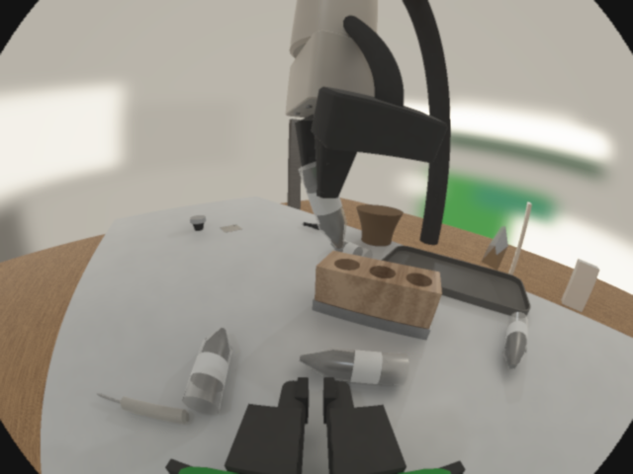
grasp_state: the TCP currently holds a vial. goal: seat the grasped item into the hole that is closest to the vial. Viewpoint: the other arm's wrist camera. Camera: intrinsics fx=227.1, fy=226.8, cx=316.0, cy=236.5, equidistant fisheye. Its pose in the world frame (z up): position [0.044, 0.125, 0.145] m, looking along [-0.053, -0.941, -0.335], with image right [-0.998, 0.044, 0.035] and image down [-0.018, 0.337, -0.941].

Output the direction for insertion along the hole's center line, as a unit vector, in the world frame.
[0.00, 0.00, -1.00]

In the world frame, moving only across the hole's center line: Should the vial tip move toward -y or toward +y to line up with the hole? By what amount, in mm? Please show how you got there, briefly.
Move to the right ≈ 8.1 mm, along [-0.98, 0.19, 0.00]
Move further from the camera ≈ 5.9 mm, along [-0.19, -0.98, 0.00]
y: 8.1 × 0.19 + 5.9 × -0.98 = -4.2 mm
Answer: -y, 4.2 mm

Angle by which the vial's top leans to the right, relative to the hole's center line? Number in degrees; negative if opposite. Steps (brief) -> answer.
Leading end at (339, 246)
50 mm back along its center line: (323, 195)
If it were straight, that would be at (343, 190)
The difference has a component of 19.4 px to the left
At about 1.23 px/mm, that's 19.4 / 1.23 = 15.8 mm
Its top leans asin(15.8 / 50) = 18° that way, so its leading end points to the right
Answer: -18

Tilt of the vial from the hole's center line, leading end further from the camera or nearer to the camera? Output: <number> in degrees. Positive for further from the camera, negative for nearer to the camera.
+11

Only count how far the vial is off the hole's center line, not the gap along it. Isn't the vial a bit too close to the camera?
Yes

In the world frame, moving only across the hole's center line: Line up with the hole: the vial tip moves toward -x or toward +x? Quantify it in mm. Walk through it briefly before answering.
Move to the right ≈ 8.1 mm, along [-0.98, 0.19, 0.00]
Move further from the camera ≈ 5.9 mm, along [-0.19, -0.98, 0.00]
x: 8.1 × -0.98 + 5.9 × -0.19 = -9.1 mm
Answer: -x, 9.1 mm

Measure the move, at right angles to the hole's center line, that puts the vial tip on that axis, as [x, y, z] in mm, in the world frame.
[-9.1, -4.3, 0.0]

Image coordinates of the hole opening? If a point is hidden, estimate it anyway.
(347, 264)

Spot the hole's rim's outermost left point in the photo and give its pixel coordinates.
(334, 263)

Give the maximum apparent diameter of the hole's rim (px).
26 px

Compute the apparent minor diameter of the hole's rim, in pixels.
11 px

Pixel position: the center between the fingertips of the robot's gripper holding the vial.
(319, 193)

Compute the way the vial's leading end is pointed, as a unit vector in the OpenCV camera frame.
[0.31, 0.84, 0.44]

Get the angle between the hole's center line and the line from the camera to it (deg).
64°

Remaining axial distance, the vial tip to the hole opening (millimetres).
19.4 mm

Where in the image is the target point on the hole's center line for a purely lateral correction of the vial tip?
(348, 245)

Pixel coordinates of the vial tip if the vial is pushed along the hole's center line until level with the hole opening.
(338, 266)

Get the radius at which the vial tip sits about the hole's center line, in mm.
10.0 mm
